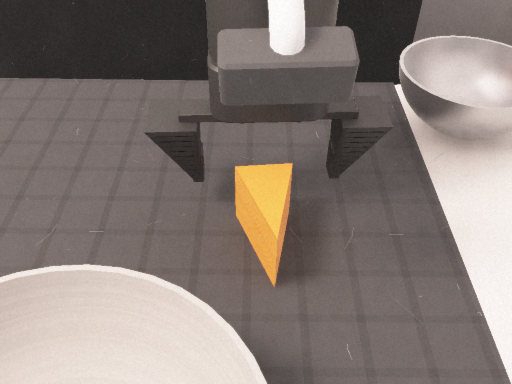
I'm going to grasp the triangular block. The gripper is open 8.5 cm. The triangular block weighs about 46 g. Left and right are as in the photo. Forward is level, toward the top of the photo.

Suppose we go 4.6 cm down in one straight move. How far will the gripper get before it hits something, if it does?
About 2.4 cm
